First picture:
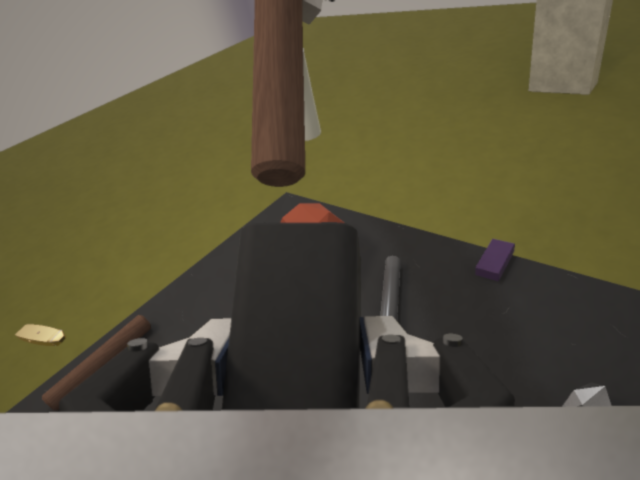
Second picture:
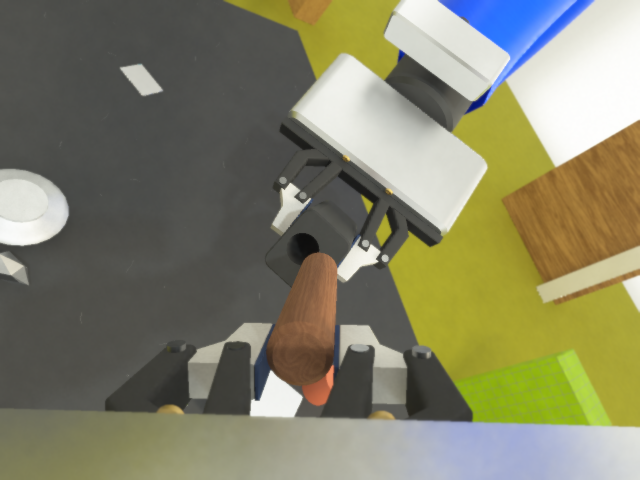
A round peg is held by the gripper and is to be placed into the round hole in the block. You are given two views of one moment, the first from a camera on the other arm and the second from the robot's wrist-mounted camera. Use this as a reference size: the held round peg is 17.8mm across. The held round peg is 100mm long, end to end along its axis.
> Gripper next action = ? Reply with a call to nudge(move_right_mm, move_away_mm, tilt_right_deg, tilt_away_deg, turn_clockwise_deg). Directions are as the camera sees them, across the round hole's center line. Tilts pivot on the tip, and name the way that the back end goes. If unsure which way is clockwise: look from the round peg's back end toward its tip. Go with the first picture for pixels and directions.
nudge(13.2, 0.8, 4, 2, 0)
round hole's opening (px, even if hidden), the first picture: [316, 245]
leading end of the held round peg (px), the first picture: [278, 178]
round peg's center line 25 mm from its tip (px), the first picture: [278, 111]
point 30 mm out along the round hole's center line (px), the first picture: [319, 160]
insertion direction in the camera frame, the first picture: [-0.03, 0.94, -0.33]
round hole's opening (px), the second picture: [302, 249]
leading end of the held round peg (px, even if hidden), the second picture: [319, 269]
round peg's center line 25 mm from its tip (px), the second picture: [316, 282]
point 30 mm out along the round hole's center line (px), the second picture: [292, 260]
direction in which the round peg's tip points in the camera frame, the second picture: [0.04, -0.15, 0.99]
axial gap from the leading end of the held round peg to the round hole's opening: 21.8 mm
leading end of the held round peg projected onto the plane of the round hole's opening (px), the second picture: [324, 260]
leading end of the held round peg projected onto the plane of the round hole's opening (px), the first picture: [273, 241]
